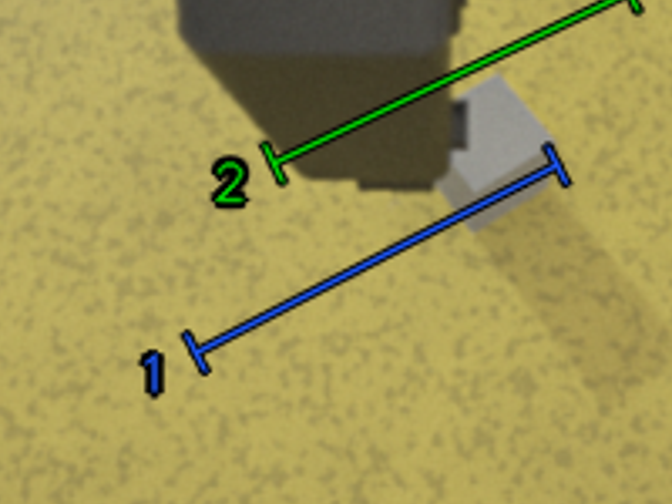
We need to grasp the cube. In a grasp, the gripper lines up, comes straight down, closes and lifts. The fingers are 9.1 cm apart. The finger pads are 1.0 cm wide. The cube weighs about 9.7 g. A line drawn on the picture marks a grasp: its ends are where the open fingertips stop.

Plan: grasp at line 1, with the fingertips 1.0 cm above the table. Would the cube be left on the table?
Yes.
